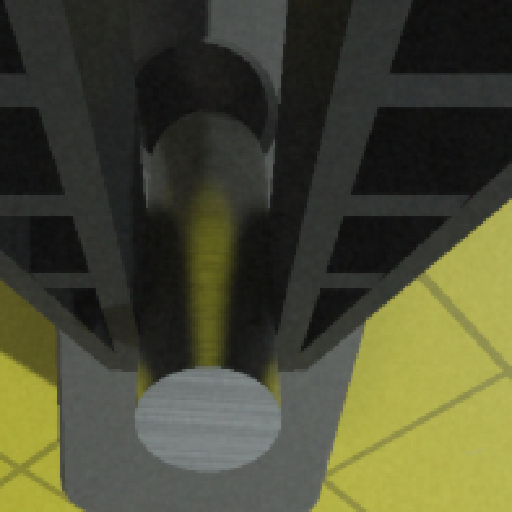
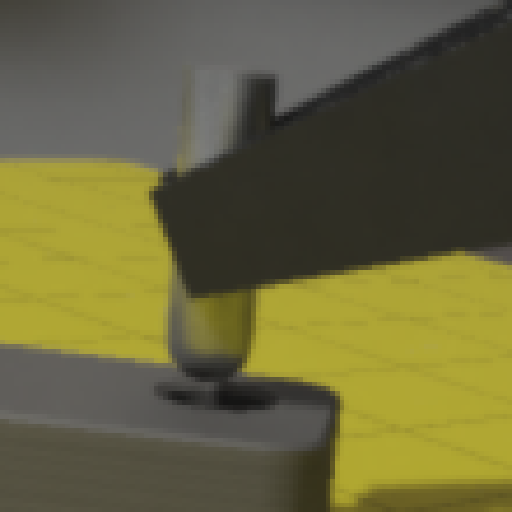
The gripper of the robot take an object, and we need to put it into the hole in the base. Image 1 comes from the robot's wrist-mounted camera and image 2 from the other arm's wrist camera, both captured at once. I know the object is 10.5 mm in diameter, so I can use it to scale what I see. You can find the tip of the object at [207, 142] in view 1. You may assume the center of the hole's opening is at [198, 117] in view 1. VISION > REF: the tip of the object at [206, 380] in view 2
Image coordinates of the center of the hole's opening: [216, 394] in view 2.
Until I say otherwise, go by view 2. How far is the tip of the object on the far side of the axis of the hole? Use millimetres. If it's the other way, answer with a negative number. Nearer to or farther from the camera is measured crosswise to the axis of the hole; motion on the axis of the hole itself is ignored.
-1
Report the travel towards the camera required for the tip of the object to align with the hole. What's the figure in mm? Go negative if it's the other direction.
-1
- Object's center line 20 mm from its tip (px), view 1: [207, 278]
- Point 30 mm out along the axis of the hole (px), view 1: [195, 332]
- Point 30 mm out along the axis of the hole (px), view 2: [238, 142]
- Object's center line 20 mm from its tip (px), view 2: [220, 212]
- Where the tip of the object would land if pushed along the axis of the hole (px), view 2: [204, 395]
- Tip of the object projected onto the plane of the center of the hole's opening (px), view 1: [207, 131]
